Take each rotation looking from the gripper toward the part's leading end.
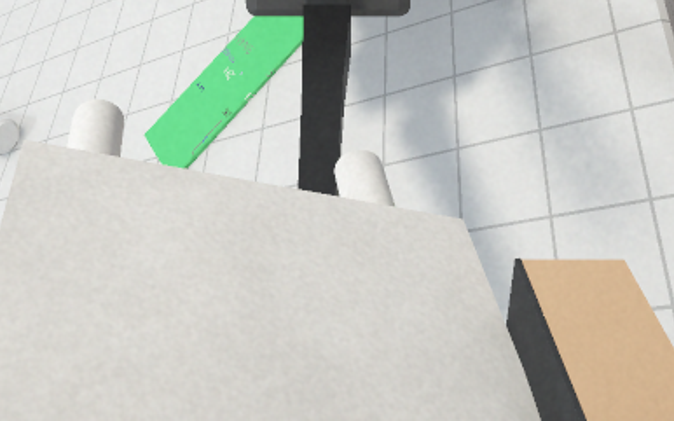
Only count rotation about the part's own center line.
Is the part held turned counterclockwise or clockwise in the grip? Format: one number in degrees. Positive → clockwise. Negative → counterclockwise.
16
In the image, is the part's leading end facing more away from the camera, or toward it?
Away
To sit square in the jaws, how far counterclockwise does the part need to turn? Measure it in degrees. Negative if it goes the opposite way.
16
